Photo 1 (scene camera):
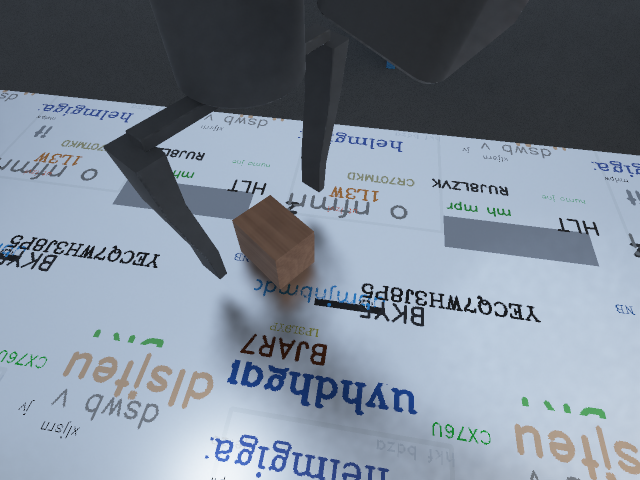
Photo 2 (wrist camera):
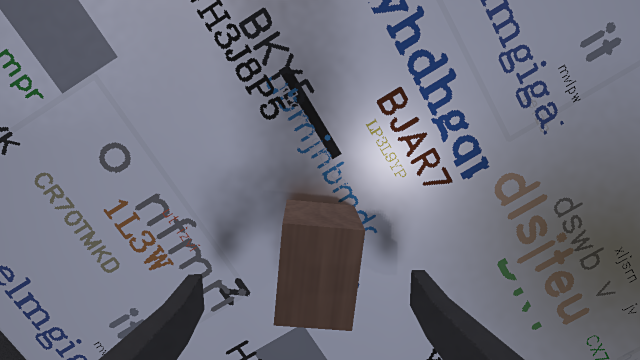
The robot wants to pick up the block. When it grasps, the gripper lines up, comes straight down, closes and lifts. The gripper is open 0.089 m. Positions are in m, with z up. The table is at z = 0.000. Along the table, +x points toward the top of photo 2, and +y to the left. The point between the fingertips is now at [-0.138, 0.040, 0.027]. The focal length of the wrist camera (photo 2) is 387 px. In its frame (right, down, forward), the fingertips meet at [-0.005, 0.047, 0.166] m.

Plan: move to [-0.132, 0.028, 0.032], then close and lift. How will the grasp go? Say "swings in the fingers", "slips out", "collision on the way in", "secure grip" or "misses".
secure grip

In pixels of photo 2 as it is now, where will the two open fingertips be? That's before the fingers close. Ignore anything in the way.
[229, 286] and [443, 281]
